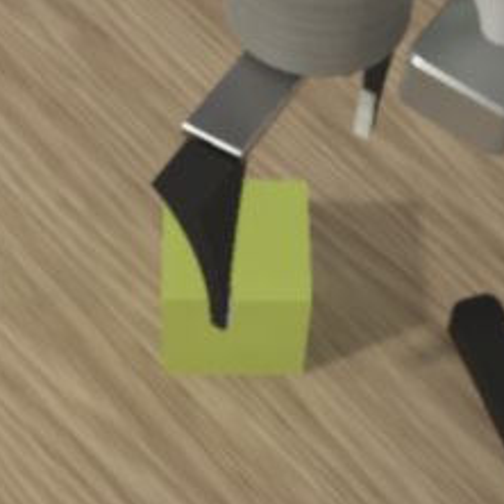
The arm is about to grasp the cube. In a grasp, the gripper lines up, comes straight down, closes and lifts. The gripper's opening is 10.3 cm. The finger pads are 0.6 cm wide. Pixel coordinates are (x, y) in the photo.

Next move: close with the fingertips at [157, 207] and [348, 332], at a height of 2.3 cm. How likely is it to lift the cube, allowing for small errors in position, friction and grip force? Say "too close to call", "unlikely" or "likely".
unlikely
